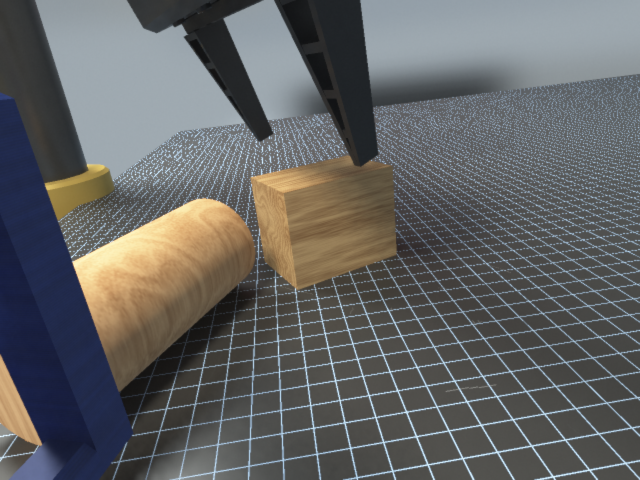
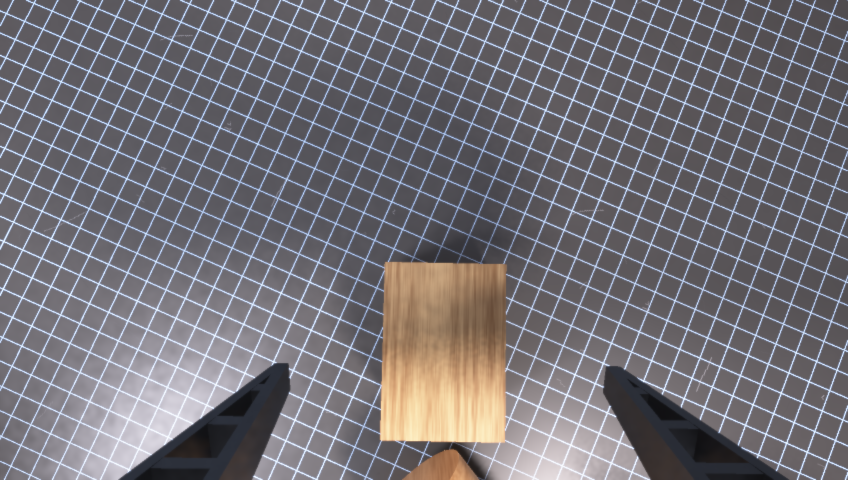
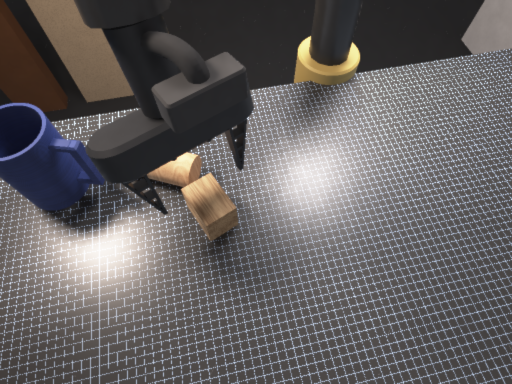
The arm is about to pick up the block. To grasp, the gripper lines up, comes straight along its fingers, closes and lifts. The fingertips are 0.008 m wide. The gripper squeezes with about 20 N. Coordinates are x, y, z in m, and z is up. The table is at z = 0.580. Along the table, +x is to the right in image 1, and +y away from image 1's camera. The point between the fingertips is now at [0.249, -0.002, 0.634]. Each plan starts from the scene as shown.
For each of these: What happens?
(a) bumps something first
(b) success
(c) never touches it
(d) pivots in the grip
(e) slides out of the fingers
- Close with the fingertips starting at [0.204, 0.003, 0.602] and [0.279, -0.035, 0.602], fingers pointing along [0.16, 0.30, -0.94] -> e
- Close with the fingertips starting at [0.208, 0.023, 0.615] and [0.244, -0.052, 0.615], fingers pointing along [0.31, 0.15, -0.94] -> c
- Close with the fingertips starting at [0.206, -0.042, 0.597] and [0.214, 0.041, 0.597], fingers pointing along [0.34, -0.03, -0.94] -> a
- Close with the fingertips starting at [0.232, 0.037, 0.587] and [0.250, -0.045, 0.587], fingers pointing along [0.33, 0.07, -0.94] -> b
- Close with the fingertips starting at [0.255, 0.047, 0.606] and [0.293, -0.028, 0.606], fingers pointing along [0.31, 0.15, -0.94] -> b
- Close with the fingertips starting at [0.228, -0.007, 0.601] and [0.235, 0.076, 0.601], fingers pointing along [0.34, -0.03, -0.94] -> a
